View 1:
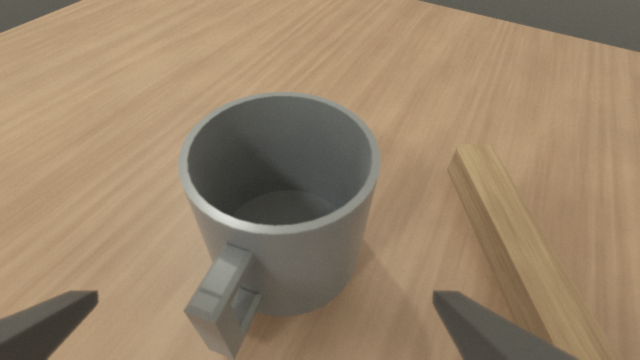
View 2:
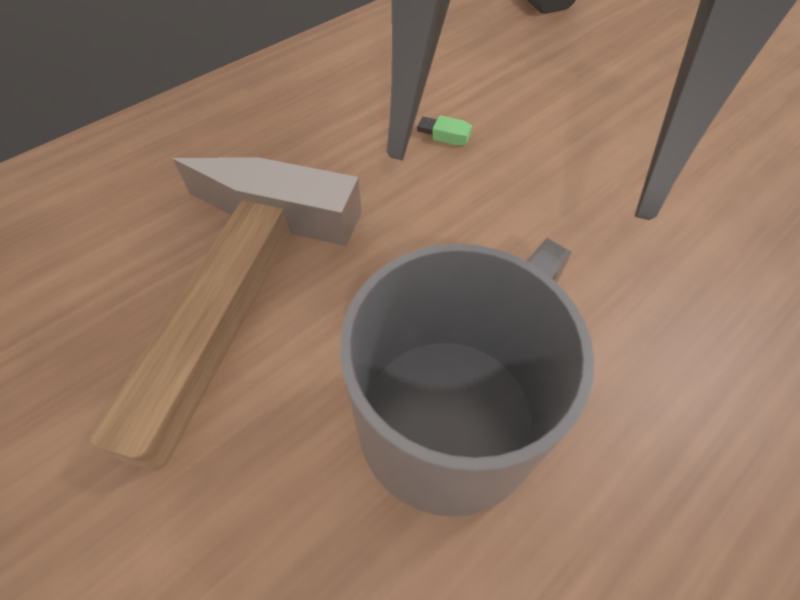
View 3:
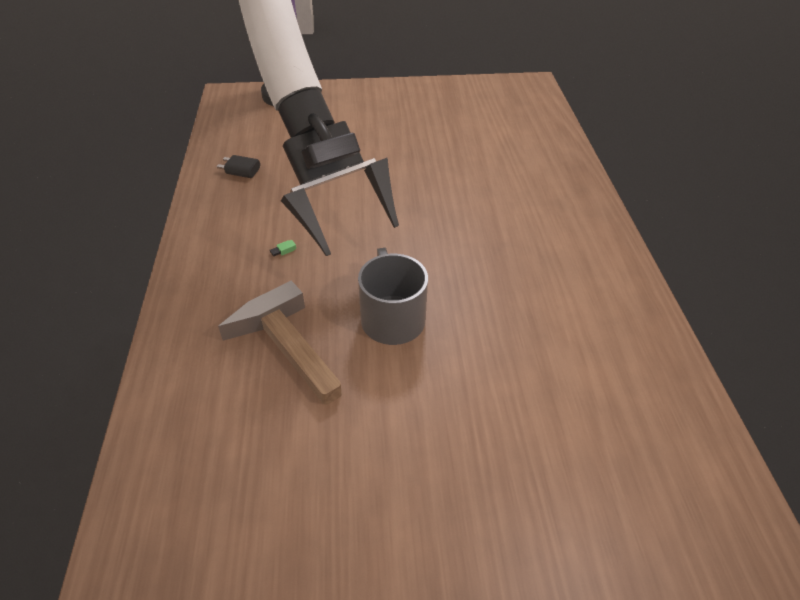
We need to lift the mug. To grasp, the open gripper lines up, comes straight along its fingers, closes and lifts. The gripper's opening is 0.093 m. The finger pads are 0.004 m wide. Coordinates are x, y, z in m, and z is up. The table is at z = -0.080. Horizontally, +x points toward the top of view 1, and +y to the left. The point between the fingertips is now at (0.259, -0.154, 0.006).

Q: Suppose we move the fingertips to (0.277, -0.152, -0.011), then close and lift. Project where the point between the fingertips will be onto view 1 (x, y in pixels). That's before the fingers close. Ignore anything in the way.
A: (272, 265)

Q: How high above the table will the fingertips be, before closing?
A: 0.069 m

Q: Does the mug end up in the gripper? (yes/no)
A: no

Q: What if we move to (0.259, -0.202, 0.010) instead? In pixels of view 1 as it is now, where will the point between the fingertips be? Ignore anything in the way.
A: (440, 292)

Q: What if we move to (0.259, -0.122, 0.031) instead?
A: (113, 247)

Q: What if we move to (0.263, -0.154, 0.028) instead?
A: (263, 244)
